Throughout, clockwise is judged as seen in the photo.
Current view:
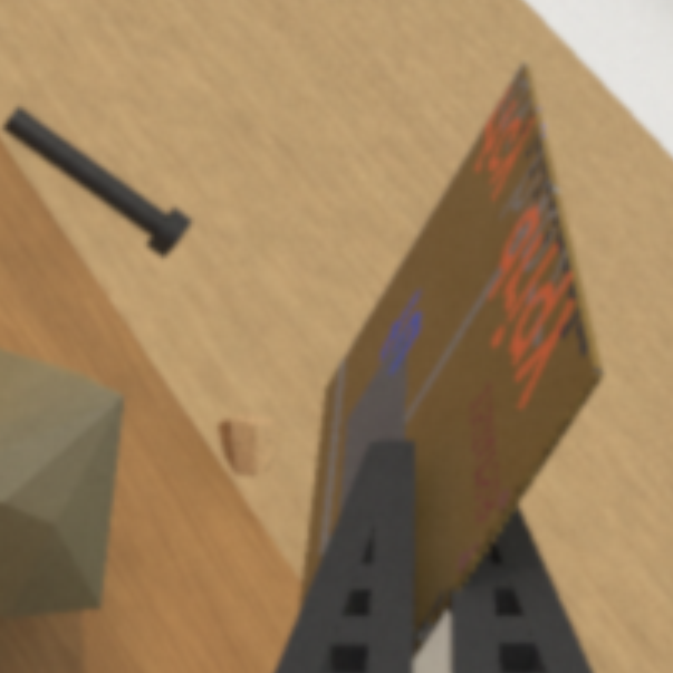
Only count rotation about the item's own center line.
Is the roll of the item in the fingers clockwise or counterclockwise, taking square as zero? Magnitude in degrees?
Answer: 29° clockwise
